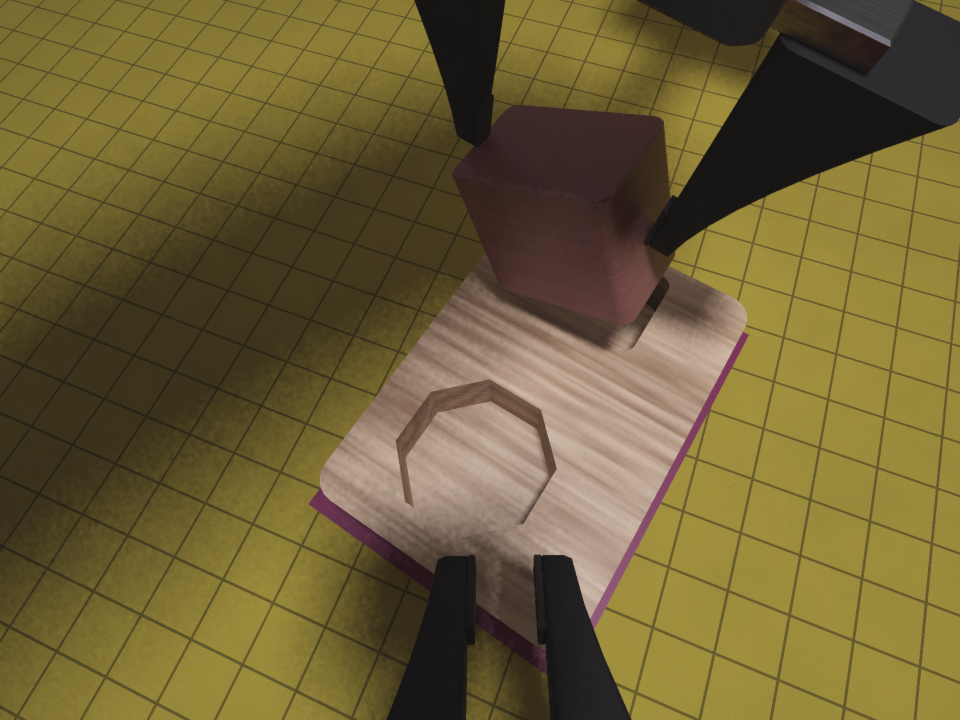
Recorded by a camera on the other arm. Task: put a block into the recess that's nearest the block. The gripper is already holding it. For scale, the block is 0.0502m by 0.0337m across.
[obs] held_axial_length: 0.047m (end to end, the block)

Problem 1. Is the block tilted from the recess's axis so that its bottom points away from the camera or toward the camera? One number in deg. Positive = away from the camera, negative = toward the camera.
-8
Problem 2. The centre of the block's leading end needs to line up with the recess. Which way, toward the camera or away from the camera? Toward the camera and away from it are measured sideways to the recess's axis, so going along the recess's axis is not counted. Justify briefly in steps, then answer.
Bottom at [584, 269], recess at [588, 284]
Gap along the axis ≈ 20.3 mm
Pushed straight in, it lands at [576, 300]
Its miss has a component of 17.8 px toward the camera
Scale that way ≈ 2.4 px/mm
Offset = 17.8 / 2.4 = 7.4 mm
=> Away
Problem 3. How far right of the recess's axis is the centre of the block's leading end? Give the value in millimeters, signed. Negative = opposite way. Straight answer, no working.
-2.6
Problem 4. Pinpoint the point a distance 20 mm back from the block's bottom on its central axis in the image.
[571, 223]
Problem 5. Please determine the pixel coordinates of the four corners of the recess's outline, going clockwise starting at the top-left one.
[551, 221], [673, 281], [629, 355], [503, 287]
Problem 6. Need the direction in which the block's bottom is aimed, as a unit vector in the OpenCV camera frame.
[0.32, 0.57, 0.76]
